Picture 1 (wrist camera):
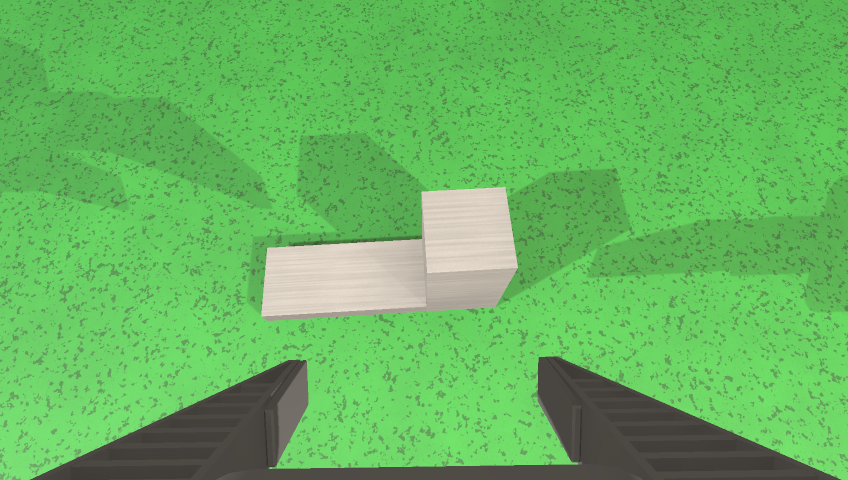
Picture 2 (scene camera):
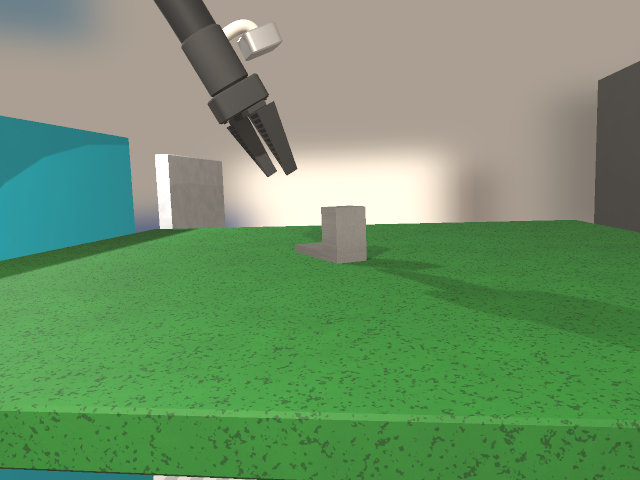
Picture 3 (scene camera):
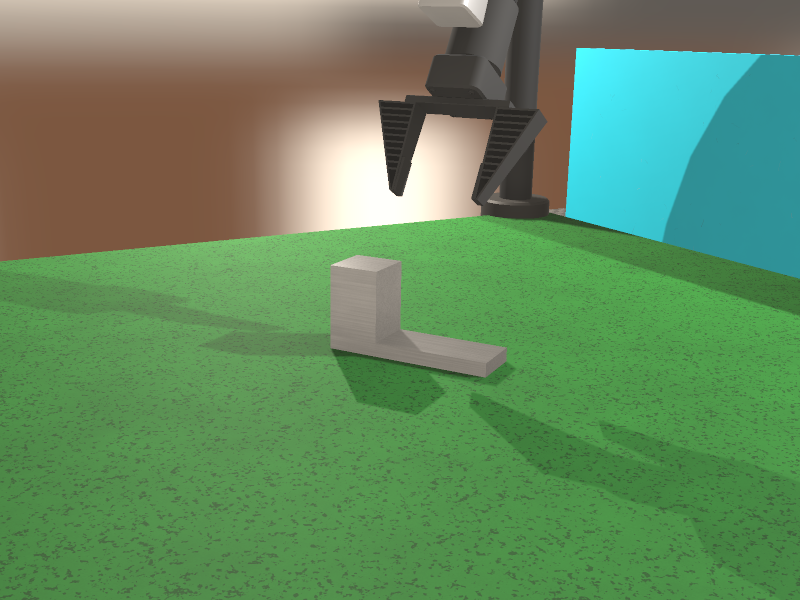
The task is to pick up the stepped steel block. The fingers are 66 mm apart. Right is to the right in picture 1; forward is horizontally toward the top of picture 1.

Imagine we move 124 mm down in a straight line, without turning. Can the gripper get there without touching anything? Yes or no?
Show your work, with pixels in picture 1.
Path of the gripper's tip: [423, 380] to [423, 404]
Height above the table: 105 mm to -19 mm
After 103 mm, a finger hits the table at [350, 416].
Answer: No
